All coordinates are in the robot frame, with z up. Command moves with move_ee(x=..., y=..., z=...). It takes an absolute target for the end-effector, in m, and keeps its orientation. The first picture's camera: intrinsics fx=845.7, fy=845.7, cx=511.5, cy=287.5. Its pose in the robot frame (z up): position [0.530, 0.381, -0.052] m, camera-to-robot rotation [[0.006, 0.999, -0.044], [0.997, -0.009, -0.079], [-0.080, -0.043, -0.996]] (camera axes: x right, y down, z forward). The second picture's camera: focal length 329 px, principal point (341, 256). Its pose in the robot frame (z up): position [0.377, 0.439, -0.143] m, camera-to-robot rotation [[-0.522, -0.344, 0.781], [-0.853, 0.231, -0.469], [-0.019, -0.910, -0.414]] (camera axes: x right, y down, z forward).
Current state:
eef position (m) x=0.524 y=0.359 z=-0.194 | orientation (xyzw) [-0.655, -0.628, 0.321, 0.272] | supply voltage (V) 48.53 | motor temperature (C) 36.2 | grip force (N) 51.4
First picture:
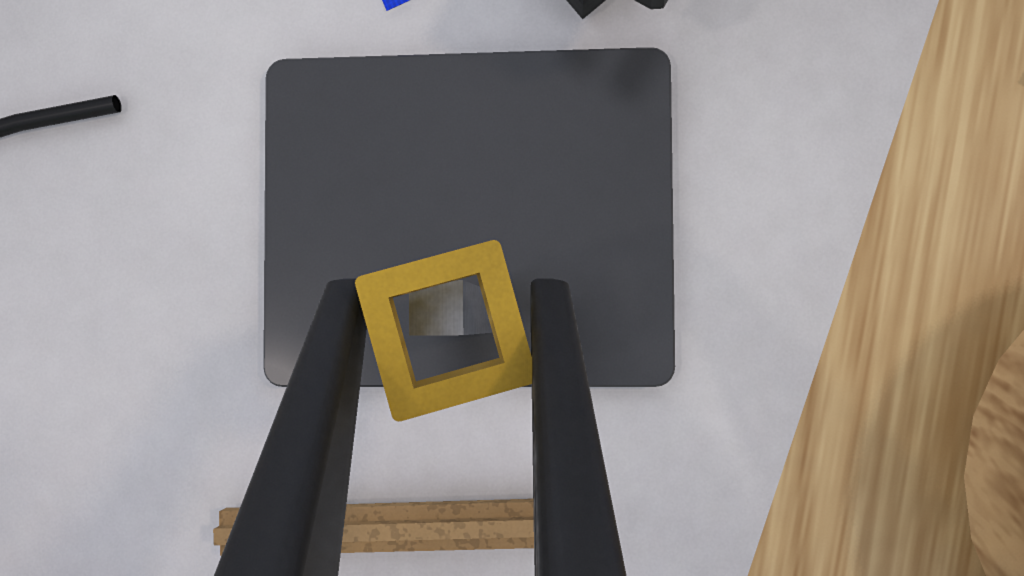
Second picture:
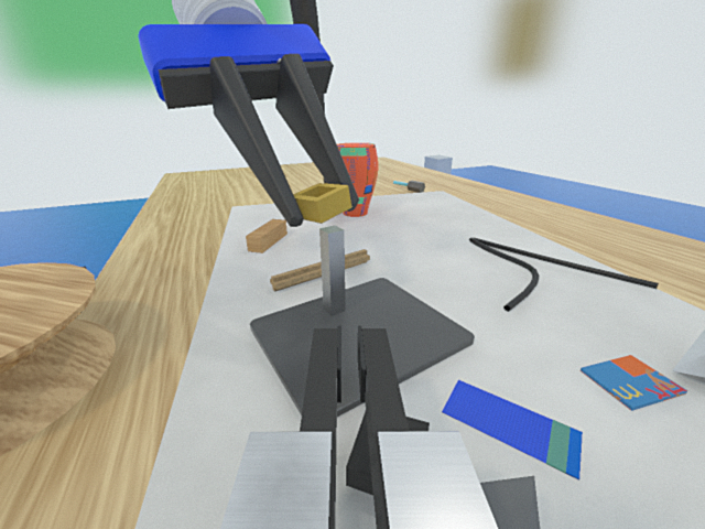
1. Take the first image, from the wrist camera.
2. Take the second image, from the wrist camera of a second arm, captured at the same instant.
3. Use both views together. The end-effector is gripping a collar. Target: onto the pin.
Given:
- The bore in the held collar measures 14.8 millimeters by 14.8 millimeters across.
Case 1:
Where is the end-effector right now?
x=0.524 y=0.359 z=-0.194
